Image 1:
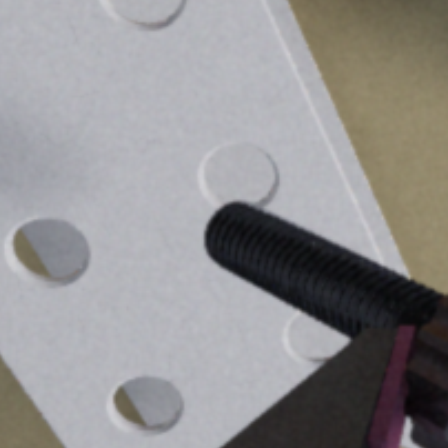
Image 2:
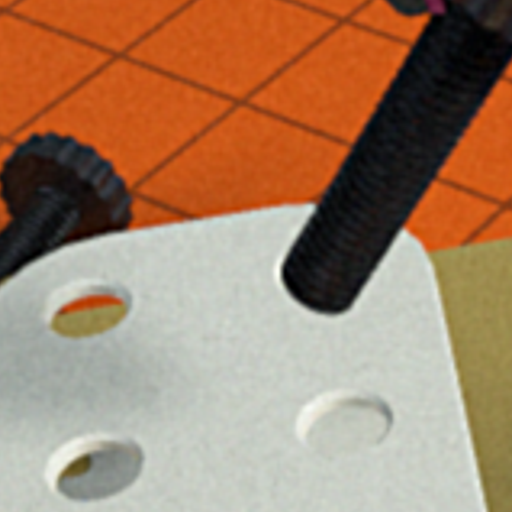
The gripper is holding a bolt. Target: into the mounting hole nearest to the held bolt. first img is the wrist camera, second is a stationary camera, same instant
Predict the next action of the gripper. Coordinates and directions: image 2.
Swing the bolt's rear end 31° to the left and 12° further from the camera, pivoting on its tip. Then push it straight in.
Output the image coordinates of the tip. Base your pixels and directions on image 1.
[234, 233]
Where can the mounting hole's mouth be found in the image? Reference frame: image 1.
[239, 178]
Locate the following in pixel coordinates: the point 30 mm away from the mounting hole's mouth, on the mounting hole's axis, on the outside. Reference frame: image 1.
[232, 260]
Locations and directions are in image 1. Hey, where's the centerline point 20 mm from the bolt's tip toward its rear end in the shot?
[319, 277]
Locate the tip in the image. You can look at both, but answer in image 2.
[316, 285]
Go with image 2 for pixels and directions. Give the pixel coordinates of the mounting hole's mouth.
[344, 422]
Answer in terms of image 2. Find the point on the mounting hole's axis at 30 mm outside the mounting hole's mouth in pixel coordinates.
[304, 231]
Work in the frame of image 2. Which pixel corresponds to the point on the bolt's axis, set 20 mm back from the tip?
[388, 171]
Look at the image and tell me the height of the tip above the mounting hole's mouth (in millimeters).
22
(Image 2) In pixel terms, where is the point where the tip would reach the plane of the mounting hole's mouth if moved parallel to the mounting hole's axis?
[344, 420]
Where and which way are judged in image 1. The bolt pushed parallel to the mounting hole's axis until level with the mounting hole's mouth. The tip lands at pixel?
[238, 177]
